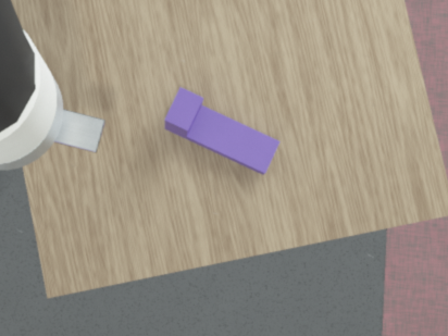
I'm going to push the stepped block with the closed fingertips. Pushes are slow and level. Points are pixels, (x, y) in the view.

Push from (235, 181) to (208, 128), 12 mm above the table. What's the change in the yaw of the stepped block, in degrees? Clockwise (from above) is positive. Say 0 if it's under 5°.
-11
